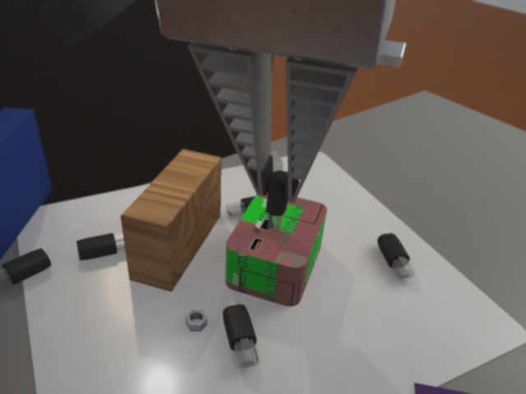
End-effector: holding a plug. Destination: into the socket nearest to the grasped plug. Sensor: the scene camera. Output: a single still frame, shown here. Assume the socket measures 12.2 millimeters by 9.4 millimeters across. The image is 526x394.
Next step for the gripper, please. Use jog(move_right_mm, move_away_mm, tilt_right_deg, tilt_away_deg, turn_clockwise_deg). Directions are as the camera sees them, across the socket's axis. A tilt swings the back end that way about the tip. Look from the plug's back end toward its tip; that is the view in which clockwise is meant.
jog(-5.1, 4.6, -2, -1, 0)
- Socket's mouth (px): (266, 224)
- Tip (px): (273, 226)
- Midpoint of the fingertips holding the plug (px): (279, 190)
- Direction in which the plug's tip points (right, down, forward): [-0.10, 0.83, 0.56]
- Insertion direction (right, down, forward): [-0.06, 0.82, 0.57]
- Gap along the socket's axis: 0.3 cm
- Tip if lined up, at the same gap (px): (267, 221)
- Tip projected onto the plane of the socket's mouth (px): (273, 229)
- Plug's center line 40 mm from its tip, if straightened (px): (278, 180)
